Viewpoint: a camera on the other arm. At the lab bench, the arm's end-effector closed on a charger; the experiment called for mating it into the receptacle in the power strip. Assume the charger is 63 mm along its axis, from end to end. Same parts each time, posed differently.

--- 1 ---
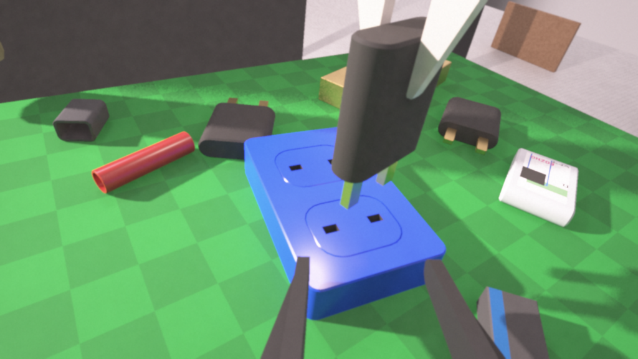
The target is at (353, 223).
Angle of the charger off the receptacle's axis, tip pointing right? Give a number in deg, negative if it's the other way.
0
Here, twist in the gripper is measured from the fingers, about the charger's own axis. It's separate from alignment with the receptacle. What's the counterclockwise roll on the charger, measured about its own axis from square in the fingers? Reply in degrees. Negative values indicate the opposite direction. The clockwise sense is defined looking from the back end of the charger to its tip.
-1
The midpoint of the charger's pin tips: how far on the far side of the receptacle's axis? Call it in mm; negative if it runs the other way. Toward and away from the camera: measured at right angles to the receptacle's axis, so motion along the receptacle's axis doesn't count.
-4
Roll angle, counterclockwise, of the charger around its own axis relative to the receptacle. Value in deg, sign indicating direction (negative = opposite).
22
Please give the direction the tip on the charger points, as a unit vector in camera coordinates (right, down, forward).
[-0.10, 0.77, 0.62]

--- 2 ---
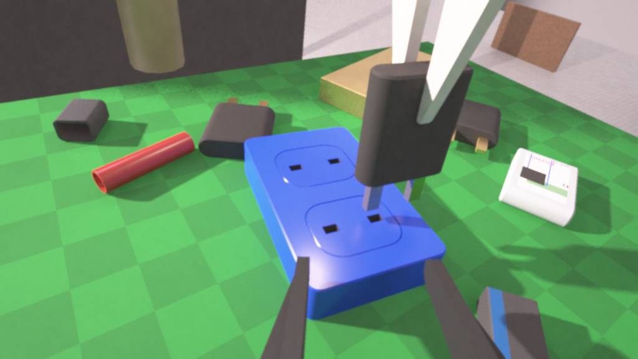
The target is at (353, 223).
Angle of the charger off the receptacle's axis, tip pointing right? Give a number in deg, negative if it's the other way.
2
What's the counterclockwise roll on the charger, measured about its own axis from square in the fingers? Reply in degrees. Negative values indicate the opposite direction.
0
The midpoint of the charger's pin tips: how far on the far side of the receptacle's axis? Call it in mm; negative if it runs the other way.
14
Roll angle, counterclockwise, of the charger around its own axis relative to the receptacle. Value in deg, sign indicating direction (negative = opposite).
0
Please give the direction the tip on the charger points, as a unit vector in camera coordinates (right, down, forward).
[-0.07, 0.81, 0.58]

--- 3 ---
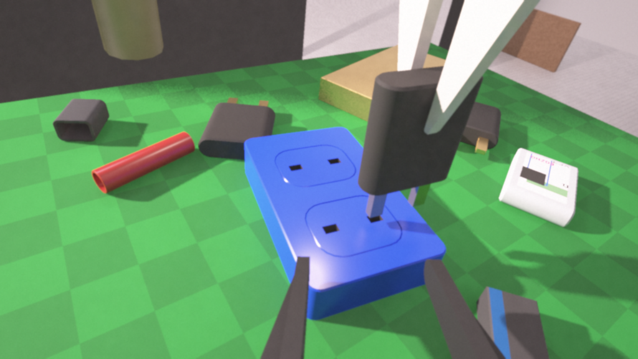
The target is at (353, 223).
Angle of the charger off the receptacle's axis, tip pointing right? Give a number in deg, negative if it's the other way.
2
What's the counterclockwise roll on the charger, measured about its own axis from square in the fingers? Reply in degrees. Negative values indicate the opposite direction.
-4
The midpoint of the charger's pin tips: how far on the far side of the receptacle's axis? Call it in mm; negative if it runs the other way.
12
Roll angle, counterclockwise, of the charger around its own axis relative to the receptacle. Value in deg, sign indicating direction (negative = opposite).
0
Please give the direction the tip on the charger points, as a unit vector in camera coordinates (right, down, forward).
[-0.07, 0.78, 0.63]

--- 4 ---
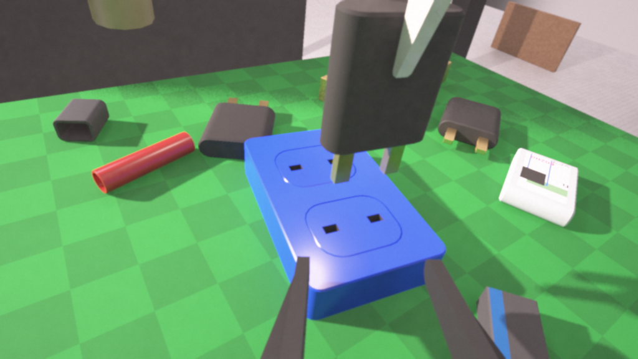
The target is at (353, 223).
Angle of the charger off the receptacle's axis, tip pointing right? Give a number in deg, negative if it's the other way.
0
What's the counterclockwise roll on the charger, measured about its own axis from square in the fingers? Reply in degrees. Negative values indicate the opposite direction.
0
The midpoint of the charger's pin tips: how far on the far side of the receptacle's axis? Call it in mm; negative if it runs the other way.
0
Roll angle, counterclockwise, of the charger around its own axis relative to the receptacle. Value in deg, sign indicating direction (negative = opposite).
0
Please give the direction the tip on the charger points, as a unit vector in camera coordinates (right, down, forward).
[-0.10, 0.77, 0.63]

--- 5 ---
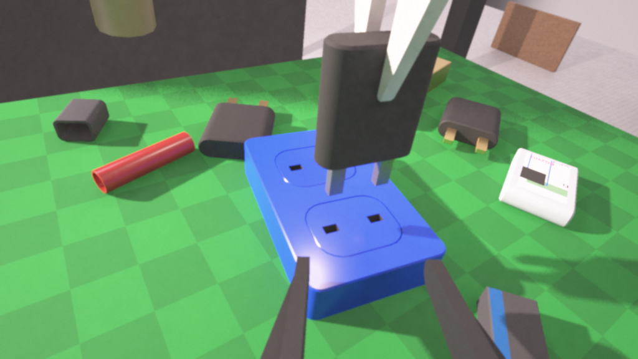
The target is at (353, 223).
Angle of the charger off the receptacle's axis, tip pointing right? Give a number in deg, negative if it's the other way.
1
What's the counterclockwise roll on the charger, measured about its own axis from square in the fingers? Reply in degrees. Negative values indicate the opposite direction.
0
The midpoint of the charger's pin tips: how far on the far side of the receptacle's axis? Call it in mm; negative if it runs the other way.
5
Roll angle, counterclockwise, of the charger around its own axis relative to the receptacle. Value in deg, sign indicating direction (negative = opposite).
0
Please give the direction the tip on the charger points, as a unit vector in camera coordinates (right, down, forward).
[-0.08, 0.78, 0.62]

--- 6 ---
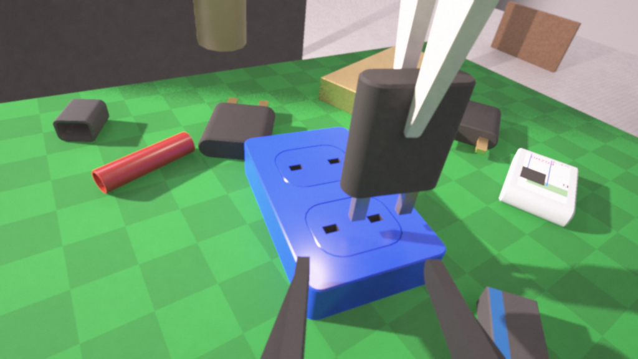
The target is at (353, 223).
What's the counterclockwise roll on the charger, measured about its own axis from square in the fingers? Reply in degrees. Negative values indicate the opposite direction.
9
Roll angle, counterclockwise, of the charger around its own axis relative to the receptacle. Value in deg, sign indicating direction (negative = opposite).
-6
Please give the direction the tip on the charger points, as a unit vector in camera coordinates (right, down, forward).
[-0.10, 0.78, 0.61]
